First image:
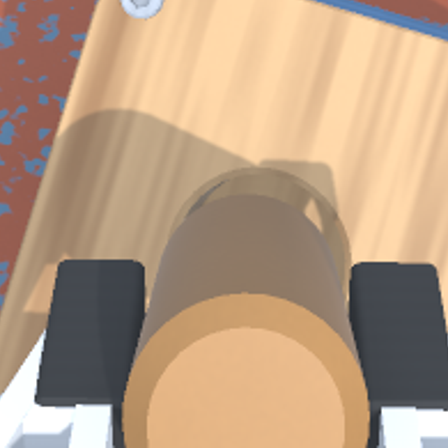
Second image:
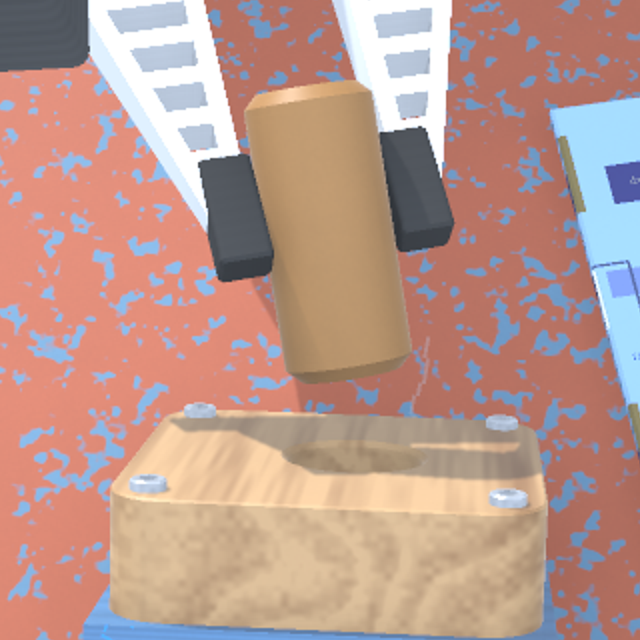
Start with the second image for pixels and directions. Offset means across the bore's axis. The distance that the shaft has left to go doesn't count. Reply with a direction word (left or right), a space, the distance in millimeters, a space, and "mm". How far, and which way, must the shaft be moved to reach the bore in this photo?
right 0.9 mm

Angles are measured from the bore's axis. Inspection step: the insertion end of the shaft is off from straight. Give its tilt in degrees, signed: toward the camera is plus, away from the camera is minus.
4°

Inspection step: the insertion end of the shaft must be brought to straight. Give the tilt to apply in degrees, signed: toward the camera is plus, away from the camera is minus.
-4°

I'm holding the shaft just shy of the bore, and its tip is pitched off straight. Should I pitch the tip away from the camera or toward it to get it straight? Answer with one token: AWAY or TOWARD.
AWAY

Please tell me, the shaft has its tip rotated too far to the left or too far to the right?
Too far to the right.
